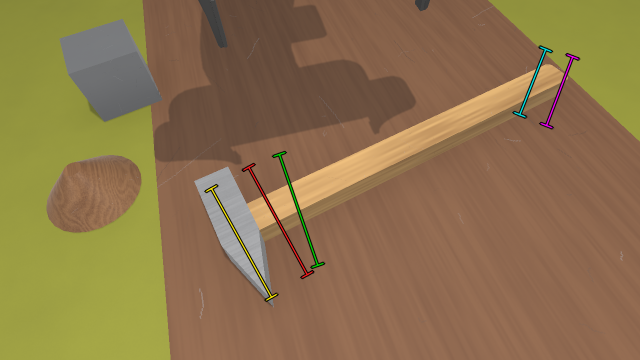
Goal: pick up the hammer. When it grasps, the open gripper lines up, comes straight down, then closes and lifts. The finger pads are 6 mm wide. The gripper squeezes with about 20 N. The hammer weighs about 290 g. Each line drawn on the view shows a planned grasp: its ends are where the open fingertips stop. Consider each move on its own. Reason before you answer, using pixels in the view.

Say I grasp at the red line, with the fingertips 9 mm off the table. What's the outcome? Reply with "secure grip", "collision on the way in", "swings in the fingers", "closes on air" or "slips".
Open fingertips: [248, 167] and [307, 274]
Way in: clear.
The fingers overlap it by 7 mm from their tips.
Width at the pads: 19 mm
Once gripped, the pads press on it head-on.
Weight: about 290 g
Center of mass: [269, 210], 4 mm horizontally from the middle of where it's gripped
The pads can hold that.
Answer: secure grip

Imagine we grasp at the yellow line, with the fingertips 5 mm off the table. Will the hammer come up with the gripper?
Open fingertips: [211, 188] and [271, 297]
Way in: a finger hits the hammer at [262, 290].
Answer: No.

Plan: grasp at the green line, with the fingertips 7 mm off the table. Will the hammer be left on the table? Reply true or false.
Open fingertips: [279, 154] and [317, 265]
Way in: clear.
The fingers overlap it by 9 mm from their tips.
Width at the pads: 20 mm
Once gripped, the pads press on it about 10° from head-on.
Weight: about 290 g
Center of mass: [269, 210], 17 mm horizontally from the middle of where it's gripped
The pads can hold that.
Answer: false
